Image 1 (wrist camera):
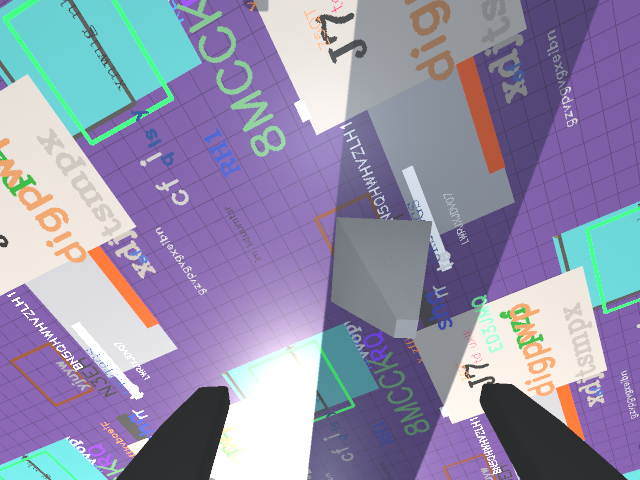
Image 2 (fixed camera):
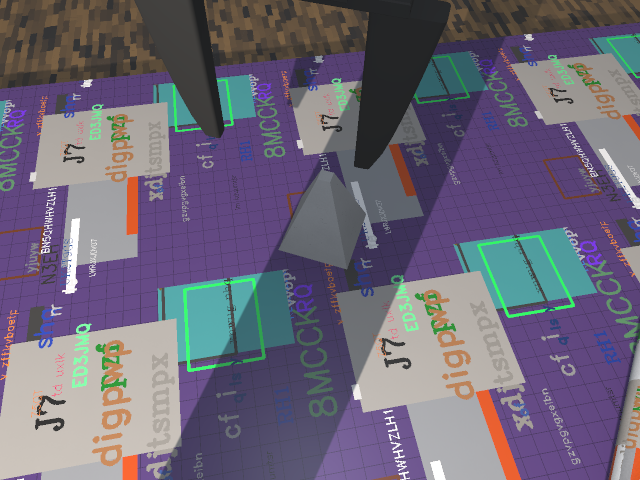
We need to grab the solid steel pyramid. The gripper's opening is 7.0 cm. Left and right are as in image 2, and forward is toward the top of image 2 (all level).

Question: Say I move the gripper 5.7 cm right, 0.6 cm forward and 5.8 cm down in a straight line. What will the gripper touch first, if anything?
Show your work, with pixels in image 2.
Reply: Path of the gripper's tip: [287, 147] to [385, 210]
Height above the table: 7.4 cm to 1.6 cm
After 6.5 cm, a finger hits the solid steel pyramid at [309, 189].
Answer: The solid steel pyramid
